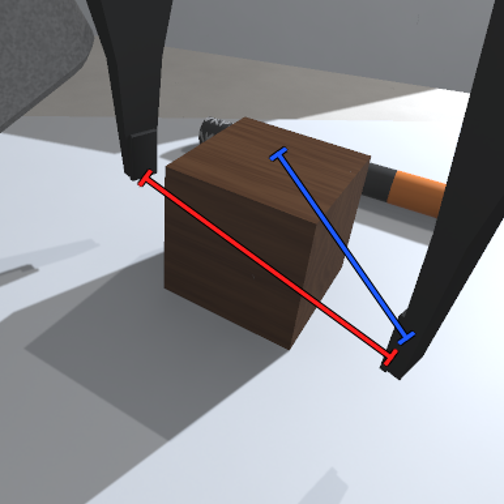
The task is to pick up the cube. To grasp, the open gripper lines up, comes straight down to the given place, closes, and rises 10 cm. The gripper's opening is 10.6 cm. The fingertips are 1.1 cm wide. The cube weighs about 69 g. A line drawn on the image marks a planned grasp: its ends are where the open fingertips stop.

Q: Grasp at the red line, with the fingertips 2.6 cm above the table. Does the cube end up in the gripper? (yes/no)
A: yes
